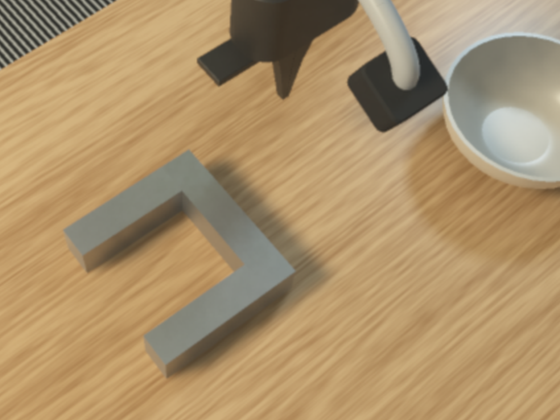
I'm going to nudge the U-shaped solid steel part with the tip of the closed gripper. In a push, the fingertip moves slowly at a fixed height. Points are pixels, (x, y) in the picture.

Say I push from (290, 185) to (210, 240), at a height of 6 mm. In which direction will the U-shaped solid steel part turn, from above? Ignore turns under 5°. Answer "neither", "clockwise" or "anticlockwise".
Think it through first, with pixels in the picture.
In the picture, it goes mostly left.
The center of mass is at (190, 251). Projected to the push's height, it's at (190, 256).
The push's line passes through the center of mass.
Pushing left, through the center of mass, slides it with almost no turn.
Answer: neither
